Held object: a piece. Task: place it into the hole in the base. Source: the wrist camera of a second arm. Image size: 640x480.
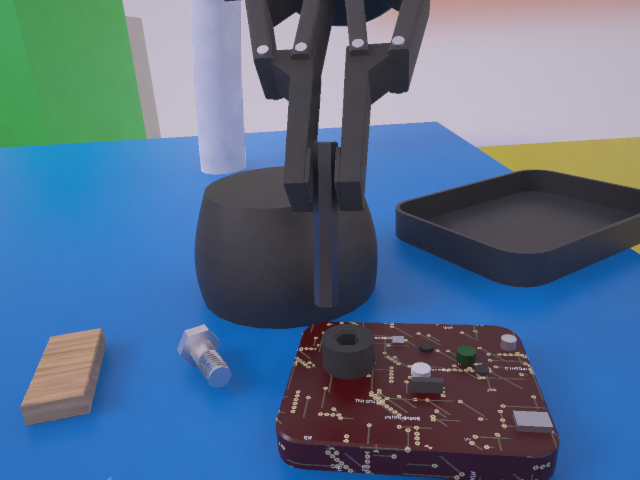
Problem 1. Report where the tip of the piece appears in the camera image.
(326, 305)
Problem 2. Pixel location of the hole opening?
(347, 337)
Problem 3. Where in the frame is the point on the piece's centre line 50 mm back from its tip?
(325, 169)
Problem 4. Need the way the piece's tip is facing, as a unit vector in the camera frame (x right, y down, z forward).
[0.01, 0.98, 0.22]
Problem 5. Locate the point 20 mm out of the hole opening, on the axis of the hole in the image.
(346, 290)
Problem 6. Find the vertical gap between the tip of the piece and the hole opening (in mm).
13.8 mm
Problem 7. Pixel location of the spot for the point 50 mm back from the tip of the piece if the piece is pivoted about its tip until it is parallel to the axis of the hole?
(318, 173)
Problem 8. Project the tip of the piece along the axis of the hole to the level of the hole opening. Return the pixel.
(328, 337)
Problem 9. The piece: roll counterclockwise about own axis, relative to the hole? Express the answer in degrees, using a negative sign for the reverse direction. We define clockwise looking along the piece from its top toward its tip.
5
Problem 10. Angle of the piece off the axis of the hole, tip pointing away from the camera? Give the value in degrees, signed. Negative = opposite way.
-9
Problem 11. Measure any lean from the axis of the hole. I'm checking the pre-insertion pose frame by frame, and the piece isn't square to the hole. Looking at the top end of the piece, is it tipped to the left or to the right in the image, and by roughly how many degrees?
To the right, about 2°
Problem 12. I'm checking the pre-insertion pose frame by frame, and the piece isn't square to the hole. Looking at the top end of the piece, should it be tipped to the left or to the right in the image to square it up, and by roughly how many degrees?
To the left, about 2°
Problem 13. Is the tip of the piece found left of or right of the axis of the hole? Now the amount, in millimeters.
Left, 7.5 mm
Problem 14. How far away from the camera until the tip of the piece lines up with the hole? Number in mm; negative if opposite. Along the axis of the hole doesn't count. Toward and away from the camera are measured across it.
-0.7
